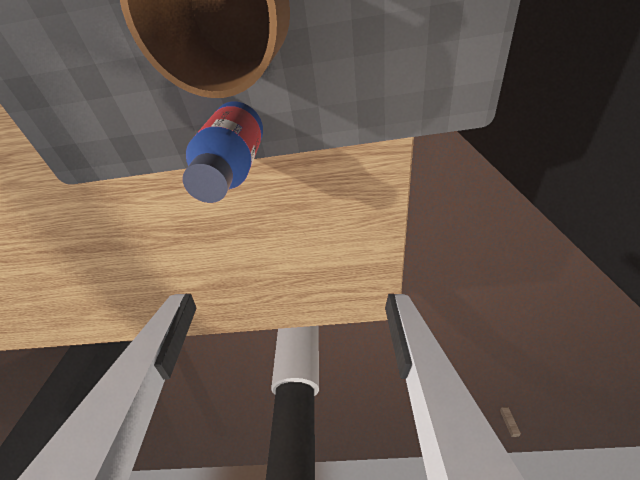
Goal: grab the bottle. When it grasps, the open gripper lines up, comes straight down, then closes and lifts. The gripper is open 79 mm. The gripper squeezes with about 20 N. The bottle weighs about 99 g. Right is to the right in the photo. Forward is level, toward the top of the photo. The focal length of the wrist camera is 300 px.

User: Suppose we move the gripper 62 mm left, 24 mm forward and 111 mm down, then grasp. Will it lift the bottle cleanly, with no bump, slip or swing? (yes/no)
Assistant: no
